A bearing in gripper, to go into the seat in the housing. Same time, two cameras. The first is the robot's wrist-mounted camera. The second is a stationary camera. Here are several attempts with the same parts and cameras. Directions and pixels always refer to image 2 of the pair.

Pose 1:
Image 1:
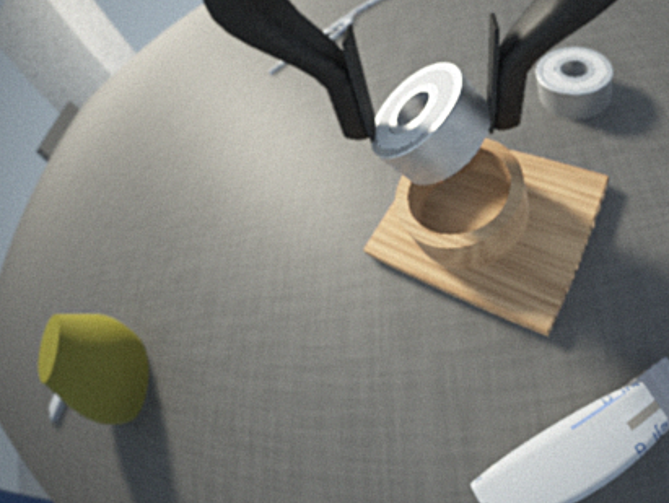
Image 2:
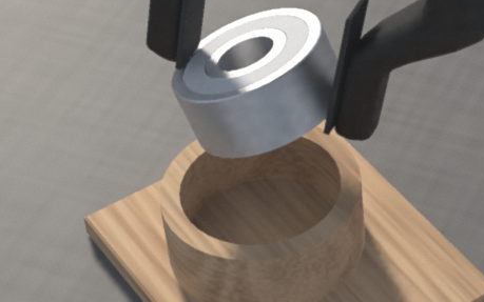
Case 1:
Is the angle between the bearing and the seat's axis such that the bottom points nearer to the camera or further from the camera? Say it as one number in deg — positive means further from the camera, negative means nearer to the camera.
-13
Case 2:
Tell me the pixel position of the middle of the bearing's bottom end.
(272, 108)
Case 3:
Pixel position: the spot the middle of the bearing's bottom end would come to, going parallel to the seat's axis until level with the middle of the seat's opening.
(278, 162)
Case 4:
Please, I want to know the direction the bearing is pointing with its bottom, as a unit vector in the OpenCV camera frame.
[0.32, 0.83, 0.46]

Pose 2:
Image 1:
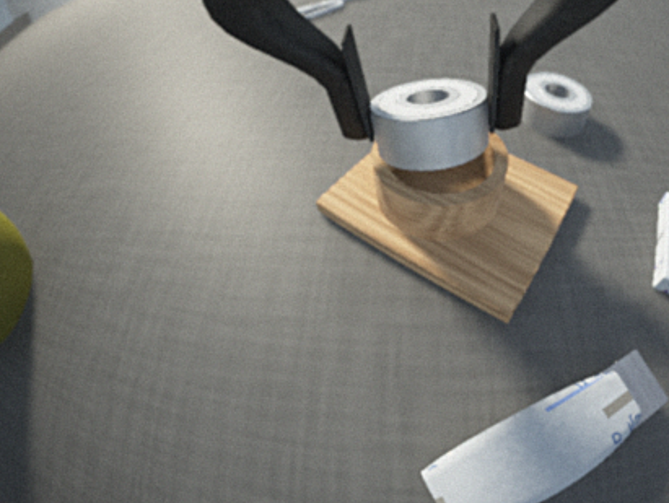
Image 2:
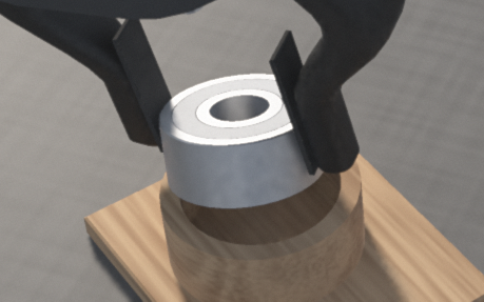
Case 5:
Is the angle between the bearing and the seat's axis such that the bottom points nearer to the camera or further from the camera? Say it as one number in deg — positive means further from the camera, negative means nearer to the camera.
-16
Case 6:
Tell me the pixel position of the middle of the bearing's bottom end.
(247, 169)
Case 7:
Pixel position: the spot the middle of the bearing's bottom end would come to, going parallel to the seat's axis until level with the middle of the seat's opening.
(249, 185)
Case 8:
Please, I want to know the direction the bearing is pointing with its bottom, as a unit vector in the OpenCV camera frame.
[0.06, 0.92, 0.38]

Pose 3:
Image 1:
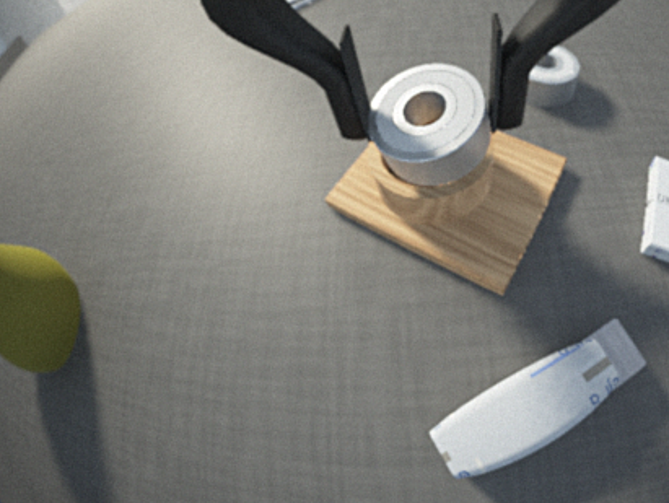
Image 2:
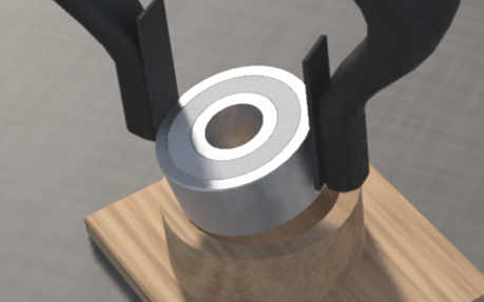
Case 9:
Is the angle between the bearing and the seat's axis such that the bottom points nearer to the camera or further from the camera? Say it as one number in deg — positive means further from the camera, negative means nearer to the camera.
2
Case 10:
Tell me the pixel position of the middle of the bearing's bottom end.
(255, 171)
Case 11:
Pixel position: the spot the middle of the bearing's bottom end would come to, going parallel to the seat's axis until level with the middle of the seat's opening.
(260, 207)
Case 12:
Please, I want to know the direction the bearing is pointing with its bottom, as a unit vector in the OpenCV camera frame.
[0.21, 0.71, 0.67]
